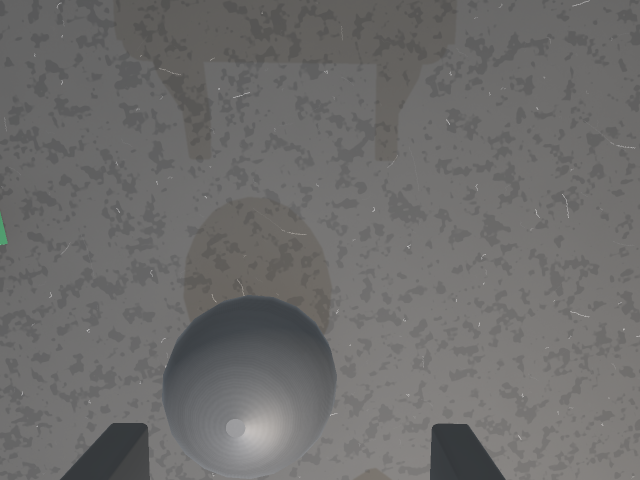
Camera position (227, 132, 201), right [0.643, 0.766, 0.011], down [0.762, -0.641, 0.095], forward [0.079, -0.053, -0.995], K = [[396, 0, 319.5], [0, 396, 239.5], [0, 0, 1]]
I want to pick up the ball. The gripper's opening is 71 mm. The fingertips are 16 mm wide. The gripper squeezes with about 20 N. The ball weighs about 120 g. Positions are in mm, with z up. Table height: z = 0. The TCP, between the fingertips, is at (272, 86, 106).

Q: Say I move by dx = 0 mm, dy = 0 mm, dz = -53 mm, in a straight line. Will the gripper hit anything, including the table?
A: Yes

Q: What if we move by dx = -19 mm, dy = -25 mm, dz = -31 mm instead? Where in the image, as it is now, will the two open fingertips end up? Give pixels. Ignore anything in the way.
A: (93, 402) and (308, 403)

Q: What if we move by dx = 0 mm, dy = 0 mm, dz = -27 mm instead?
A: (184, 402) and (405, 403)

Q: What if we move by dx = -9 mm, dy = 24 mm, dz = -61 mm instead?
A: (242, 306) and (419, 307)

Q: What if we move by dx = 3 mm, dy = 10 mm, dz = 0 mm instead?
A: (186, 443) and (467, 443)

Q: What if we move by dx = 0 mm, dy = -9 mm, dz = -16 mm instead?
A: (151, 439) and (391, 439)
